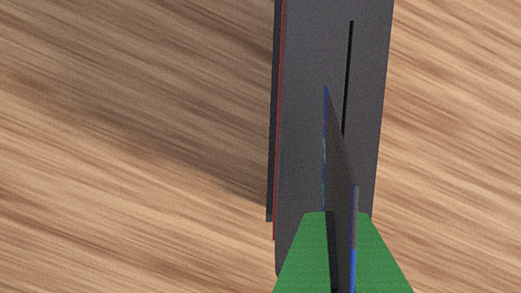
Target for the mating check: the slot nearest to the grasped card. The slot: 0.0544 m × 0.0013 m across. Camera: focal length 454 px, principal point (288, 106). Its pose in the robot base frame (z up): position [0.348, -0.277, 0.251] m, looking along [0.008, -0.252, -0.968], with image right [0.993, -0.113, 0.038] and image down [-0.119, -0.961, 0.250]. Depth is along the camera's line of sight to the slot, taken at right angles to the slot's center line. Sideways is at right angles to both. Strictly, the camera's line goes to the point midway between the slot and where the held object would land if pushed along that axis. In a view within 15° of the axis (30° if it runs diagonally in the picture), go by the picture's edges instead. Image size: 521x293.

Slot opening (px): (345, 91)
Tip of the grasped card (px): (323, 155)
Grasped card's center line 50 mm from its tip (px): (335, 222)
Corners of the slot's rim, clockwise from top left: (349, 23), (353, 23), (342, 155), (338, 155)
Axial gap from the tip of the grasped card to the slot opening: 10 mm
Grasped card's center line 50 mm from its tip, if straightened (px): (344, 221)
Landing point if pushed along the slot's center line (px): (320, 146)
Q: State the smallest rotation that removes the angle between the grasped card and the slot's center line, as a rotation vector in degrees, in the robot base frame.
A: [0, 3, 0]
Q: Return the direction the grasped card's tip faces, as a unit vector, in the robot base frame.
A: [0.05, 0.00, -1.00]
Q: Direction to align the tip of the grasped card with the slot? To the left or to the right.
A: Right
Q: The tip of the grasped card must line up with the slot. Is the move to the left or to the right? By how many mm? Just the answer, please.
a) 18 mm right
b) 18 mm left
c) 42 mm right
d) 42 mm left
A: a
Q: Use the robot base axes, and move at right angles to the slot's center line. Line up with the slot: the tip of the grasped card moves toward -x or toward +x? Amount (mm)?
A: +x, 12 mm
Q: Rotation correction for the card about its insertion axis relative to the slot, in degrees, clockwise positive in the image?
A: +3
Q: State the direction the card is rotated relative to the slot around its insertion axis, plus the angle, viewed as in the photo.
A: counterclockwise, 3°
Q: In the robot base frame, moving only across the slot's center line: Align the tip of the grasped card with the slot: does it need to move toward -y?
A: No
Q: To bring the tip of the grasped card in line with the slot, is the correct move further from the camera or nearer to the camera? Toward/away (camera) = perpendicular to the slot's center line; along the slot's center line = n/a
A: Nearer
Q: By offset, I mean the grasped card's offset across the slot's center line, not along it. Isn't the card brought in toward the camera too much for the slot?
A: No
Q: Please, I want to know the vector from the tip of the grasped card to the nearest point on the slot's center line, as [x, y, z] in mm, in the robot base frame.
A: [11.7, 21.1, 0.0]
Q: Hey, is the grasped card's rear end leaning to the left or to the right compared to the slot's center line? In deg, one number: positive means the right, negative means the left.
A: -3
